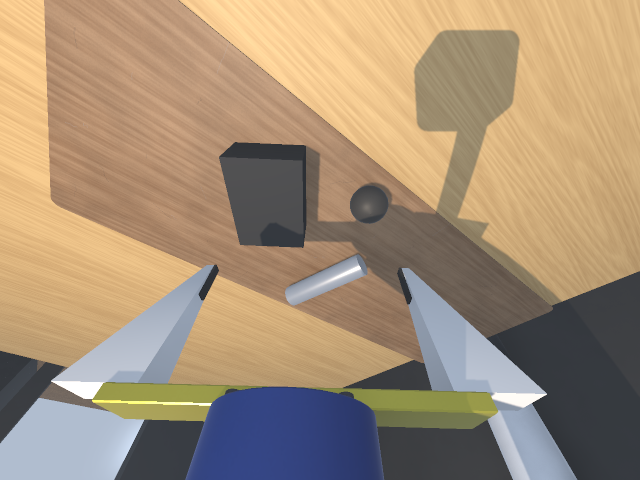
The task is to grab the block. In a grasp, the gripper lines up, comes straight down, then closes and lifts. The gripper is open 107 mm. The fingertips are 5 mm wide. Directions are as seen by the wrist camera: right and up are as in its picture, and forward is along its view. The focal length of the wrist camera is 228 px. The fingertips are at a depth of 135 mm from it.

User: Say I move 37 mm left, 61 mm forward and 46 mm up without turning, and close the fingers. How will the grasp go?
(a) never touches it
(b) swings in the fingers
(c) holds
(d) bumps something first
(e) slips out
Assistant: c

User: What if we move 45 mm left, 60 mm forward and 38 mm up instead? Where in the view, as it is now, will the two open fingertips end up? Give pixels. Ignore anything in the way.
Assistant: (197, 215) and (321, 216)

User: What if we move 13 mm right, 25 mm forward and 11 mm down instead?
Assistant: (251, 278) and (403, 281)

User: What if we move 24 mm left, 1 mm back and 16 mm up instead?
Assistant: (177, 241) and (357, 243)

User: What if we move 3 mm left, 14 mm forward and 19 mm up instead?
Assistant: (223, 236) and (386, 238)
